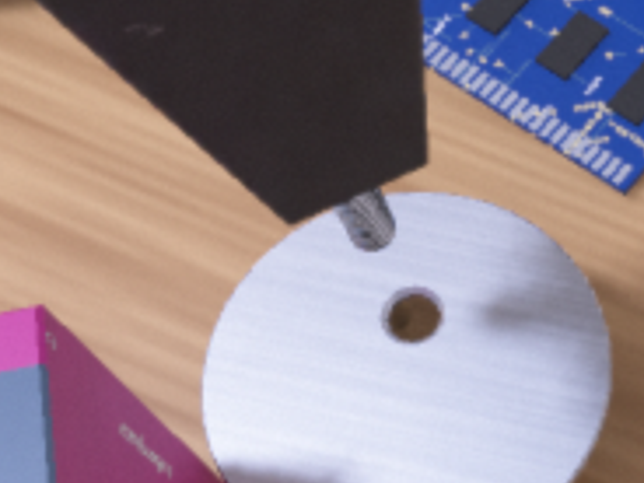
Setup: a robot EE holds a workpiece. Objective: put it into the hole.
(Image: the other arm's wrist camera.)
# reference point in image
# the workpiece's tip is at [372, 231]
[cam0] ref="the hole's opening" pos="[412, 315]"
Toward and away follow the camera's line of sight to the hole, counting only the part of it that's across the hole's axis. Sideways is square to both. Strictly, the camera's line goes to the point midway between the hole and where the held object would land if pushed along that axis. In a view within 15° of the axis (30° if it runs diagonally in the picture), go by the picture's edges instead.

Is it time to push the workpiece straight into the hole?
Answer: Yes. It's lined up and straight, so slide it straight in.
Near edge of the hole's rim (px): [423, 336]
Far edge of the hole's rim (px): [402, 294]
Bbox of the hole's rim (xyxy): [386, 291, 439, 339]
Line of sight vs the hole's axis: 28°
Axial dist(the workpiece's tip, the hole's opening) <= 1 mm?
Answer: No
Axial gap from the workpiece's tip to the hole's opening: 22.8 mm
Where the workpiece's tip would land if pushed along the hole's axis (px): [413, 314]
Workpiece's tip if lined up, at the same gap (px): [371, 232]
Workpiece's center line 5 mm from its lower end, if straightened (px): [362, 210]
